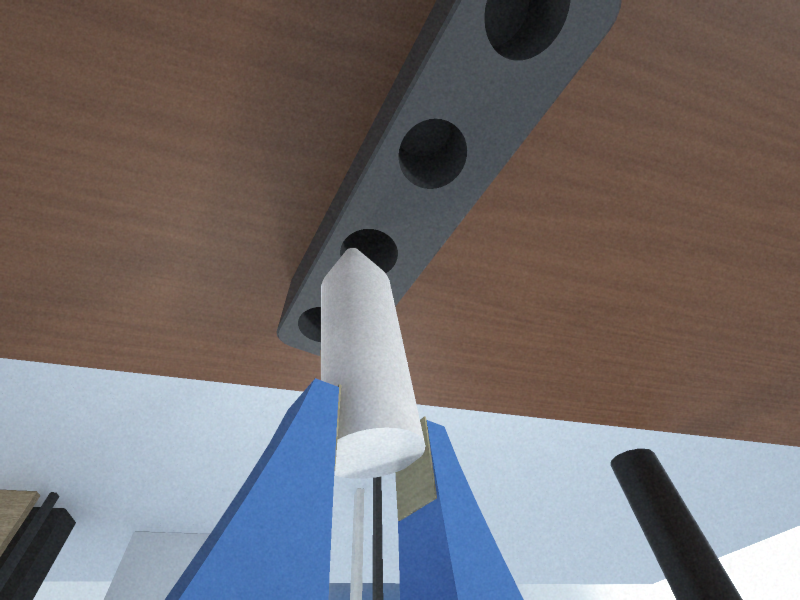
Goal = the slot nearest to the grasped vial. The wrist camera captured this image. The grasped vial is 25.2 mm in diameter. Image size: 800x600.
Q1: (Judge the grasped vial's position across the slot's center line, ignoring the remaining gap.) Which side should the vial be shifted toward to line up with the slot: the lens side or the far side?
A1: the far side
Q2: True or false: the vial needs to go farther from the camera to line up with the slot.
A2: True
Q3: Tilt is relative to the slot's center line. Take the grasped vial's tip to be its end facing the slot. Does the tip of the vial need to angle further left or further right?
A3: Further right
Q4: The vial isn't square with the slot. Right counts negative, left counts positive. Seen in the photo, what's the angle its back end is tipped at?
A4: -6°
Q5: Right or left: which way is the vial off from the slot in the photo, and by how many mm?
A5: Left, 7.2 mm
